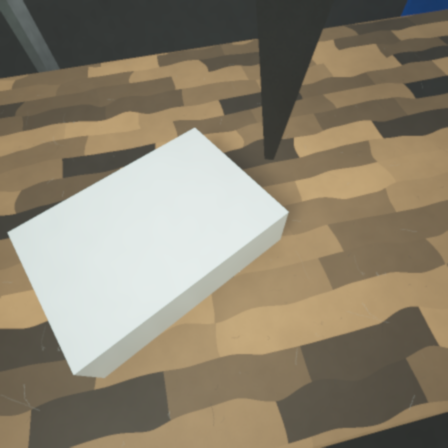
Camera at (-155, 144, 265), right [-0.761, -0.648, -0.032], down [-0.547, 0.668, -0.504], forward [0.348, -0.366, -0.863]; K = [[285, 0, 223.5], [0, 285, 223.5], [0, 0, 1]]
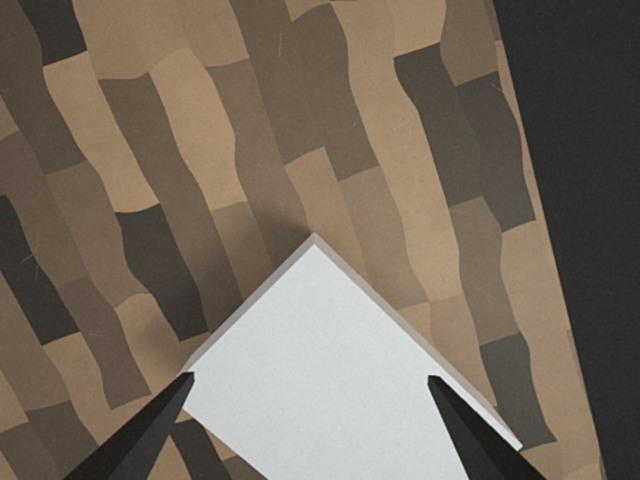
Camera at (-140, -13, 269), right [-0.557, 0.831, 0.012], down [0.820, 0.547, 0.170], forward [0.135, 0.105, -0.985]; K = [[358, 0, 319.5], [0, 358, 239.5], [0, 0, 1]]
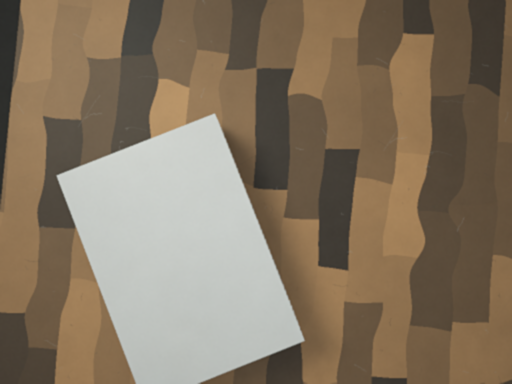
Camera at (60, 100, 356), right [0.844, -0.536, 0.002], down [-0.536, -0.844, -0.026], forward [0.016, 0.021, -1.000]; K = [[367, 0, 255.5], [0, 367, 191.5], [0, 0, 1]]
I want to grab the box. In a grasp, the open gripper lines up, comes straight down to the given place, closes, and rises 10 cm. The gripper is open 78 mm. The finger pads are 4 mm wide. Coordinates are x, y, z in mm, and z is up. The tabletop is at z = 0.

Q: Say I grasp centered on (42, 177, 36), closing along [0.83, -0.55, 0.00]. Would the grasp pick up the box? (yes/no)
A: no
